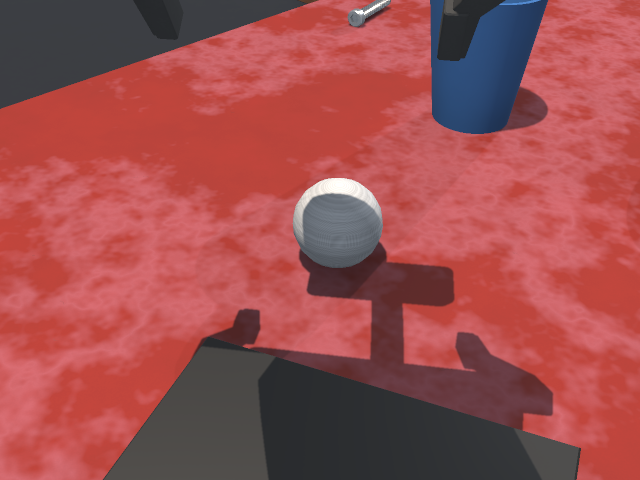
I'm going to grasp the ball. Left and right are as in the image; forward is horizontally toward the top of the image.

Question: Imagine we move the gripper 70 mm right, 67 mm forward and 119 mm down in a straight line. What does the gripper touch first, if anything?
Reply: The ball
